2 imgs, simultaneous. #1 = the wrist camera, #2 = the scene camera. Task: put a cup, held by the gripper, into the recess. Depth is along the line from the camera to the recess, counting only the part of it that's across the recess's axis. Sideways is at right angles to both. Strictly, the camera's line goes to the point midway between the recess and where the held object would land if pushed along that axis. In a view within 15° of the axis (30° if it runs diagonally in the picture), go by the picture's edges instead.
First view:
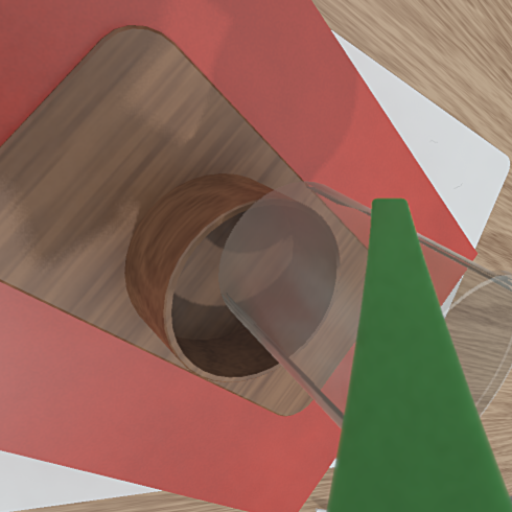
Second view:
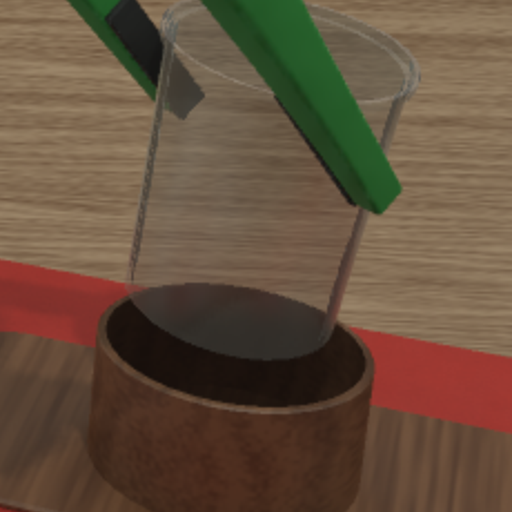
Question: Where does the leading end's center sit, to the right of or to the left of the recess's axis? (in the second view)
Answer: Left
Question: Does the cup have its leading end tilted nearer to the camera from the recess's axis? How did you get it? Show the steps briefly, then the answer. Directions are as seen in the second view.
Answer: Leading end at (228, 301)
30 mm back along its center line: (258, 173)
If it were straight, that would be at (242, 166)
The difference has a component of 3.9 px nearer to the camera
At about 1.9 px/mm, that's 3.9 / 1.9 = 2.1 mm
Its rear end leans asin(2.1 / 30) = 4° that way, so its leading end points further from the camera
So: No
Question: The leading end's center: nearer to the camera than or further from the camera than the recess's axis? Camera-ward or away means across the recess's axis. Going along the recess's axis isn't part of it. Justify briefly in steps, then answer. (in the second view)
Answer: The second view: leading end at (228, 301), recess at (233, 342)
The first view: leading end at (290, 255), recess at (263, 294)
Let g be the gap along the axis, d the offset away from the second view's camera, and s the offset to the right in the second view
s ≈ -2.0 mm
In the second view it looks 8.3 mm out along the axis: 0.89 g + 0.45 d = 8.3
In the first view it looks -12.4 mm across the axis (down is positive): -0.99 d - 0.11 s = -12.4
Solving: g = 2.9 mm, d = 12.7 mm
So: Further
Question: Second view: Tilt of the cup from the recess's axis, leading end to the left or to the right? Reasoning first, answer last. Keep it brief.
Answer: Leading end at (228, 301)
30 mm back along its center line: (258, 173)
If it were straight, that would be at (242, 166)
The difference has a component of 16.8 px to the right
At about 5.23 px/mm, that's 16.8 / 5.23 = 3.2 mm
Its rear end leans asin(3.2 / 30) = 6° that way, so its leading end points to the left
So: Left
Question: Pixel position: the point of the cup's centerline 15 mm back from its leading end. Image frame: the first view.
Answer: (324, 281)
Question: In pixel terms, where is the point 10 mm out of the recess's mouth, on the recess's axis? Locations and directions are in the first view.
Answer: (283, 309)
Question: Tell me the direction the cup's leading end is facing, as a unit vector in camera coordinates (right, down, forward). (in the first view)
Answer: [-0.68, -0.44, 0.58]
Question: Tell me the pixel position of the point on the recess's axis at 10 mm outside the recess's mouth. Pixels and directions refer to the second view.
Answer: (238, 297)
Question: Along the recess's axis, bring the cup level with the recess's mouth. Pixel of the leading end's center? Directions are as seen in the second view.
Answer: (226, 313)
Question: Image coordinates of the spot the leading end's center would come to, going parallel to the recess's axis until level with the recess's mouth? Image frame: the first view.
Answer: (284, 251)
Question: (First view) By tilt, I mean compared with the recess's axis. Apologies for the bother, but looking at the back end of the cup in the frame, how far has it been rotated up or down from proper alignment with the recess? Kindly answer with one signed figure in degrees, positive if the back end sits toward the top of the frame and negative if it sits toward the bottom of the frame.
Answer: -4°
